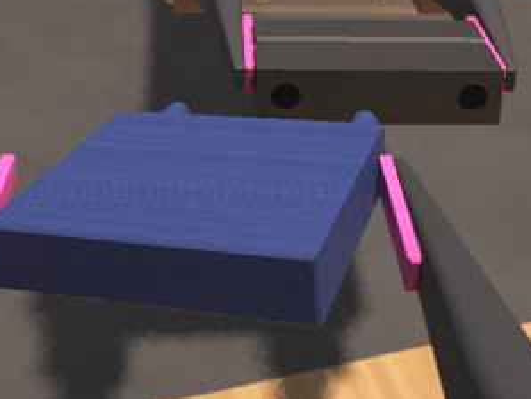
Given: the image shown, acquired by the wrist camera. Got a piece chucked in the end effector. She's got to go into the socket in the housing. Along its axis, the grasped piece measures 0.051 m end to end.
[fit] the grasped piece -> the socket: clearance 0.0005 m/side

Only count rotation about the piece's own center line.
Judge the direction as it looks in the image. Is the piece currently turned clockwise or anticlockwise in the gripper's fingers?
Anticlockwise
